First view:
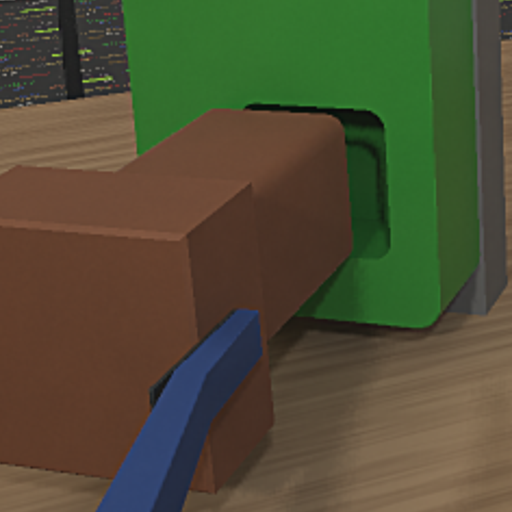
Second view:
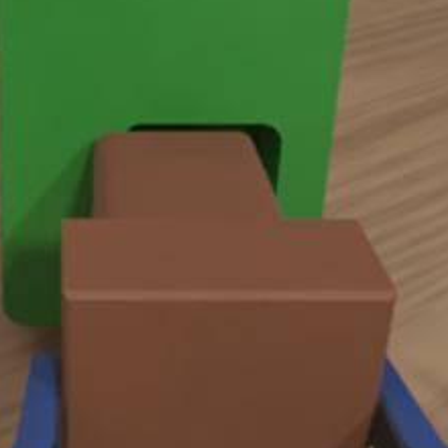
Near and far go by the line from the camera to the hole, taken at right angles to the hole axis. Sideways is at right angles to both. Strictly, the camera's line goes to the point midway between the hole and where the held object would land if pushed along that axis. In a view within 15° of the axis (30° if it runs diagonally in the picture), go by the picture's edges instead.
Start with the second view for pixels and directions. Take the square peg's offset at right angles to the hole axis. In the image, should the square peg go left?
No
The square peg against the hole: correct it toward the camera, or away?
away
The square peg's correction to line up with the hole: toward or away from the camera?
Away
